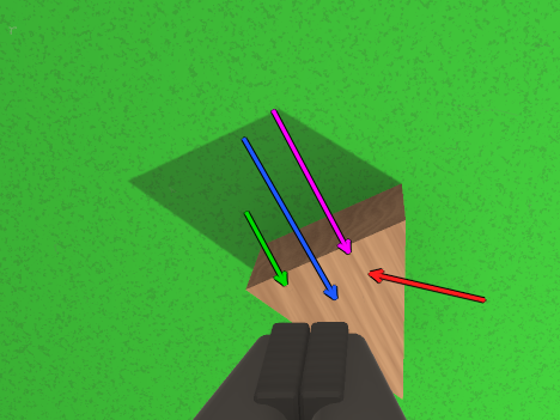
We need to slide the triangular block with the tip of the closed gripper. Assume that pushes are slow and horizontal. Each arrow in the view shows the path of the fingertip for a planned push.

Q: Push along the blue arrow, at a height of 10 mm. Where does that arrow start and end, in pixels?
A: From (244, 139) to (334, 297)

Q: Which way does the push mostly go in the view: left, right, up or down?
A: down

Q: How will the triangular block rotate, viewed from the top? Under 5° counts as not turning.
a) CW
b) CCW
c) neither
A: b
